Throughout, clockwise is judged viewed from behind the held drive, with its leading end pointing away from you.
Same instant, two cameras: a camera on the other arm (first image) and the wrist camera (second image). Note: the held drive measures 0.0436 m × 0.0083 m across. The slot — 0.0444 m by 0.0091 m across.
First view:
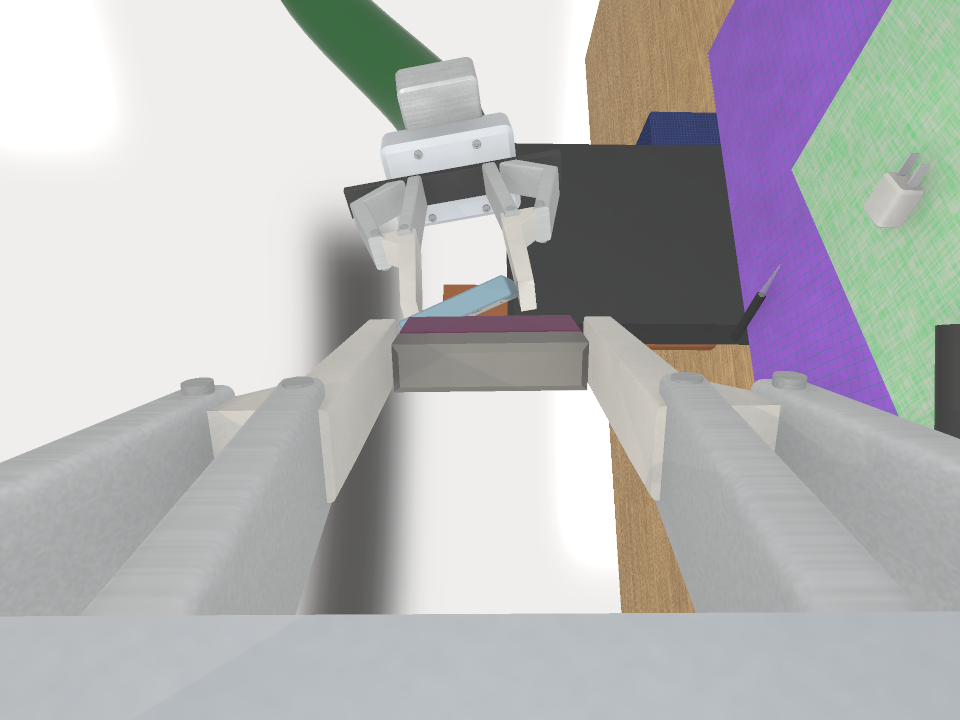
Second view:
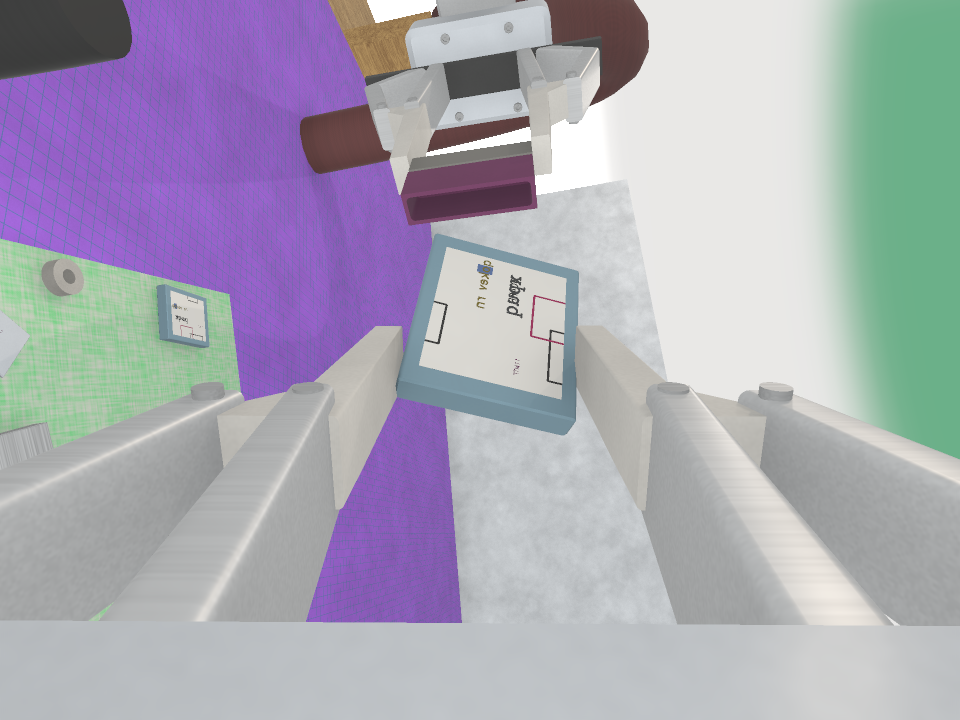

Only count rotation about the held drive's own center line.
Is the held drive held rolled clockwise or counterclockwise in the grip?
clockwise
